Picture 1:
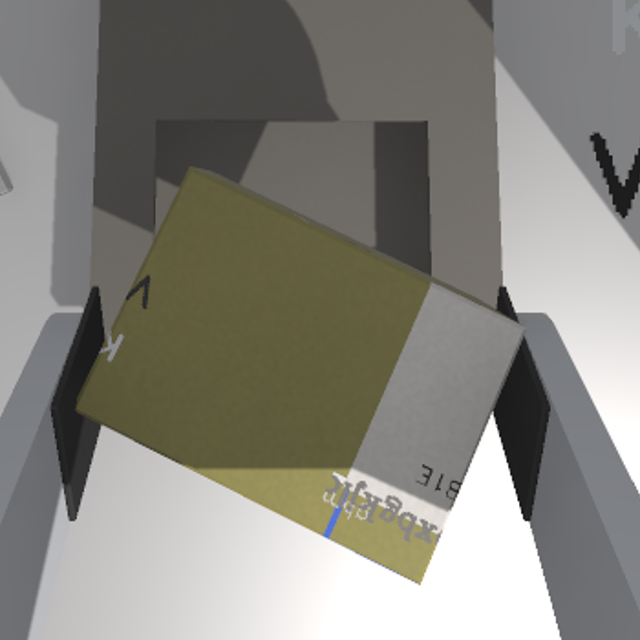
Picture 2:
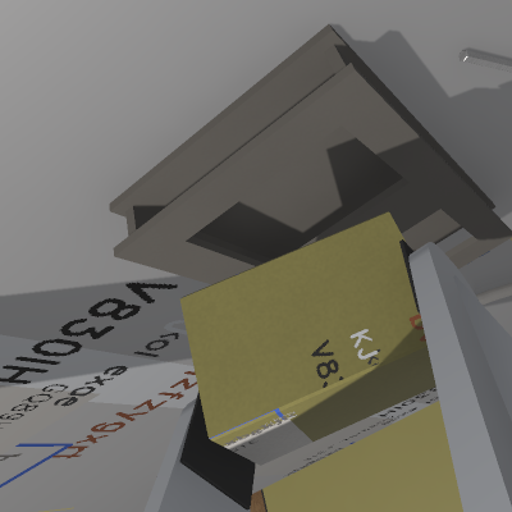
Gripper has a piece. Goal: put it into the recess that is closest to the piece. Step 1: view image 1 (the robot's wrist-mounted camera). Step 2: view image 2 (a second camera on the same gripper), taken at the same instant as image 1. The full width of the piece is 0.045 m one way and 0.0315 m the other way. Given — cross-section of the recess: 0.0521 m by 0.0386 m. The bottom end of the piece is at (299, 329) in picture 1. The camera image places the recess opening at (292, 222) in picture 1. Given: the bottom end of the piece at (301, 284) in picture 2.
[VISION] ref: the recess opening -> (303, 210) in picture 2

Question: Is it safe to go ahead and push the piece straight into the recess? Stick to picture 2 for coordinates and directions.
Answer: No. Roll the piece 25.2° anticlockwise, as seen from its tail end. Move the piece 6.6 mm to the right and 13.3 mm further from the camera. Then guide it straight in.

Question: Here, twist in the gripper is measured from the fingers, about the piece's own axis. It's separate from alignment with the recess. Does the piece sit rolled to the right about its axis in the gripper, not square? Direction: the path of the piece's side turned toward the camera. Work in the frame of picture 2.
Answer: yes
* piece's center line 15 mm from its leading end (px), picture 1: (300, 348)
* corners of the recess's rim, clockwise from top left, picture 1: (155, 119), (427, 120), (432, 328), (150, 330)
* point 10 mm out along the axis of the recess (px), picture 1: (294, 225)
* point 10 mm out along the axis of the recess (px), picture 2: (314, 240)
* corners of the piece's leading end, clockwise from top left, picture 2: (182, 296), (386, 212), (394, 275), (229, 345)
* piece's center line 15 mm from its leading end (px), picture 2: (324, 346)
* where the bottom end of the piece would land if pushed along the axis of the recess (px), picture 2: (269, 192)
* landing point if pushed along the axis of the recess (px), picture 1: (292, 304)

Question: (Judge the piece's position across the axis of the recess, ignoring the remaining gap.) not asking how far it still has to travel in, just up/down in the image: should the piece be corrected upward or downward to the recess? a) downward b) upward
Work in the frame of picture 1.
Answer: b

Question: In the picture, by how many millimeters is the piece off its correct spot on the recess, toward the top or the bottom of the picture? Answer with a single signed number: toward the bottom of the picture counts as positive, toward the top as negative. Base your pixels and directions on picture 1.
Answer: +14.8 mm
